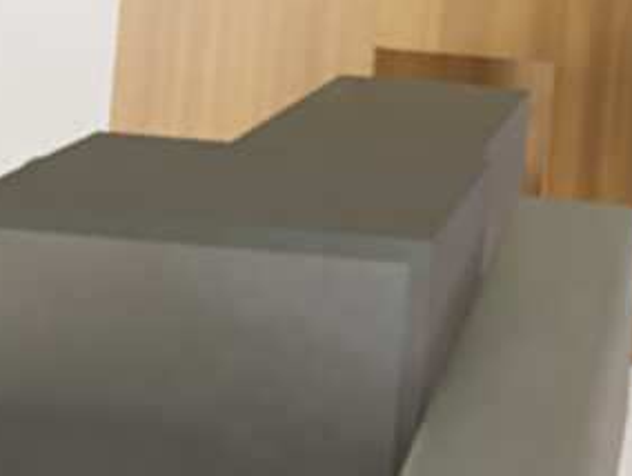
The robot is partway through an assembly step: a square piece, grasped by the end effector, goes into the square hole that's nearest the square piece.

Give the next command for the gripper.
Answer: It's lined up and straight, so push it straight in.
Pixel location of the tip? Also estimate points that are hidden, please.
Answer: (427,177)
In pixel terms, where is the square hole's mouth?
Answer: (457,143)
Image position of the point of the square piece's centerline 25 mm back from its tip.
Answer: (348,265)
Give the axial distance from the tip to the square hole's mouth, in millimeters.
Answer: 13.3
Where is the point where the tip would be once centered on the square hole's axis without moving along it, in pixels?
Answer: (427,177)
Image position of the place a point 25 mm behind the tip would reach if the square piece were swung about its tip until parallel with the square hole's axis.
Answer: (348,265)
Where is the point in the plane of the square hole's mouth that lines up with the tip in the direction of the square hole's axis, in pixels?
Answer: (457,144)
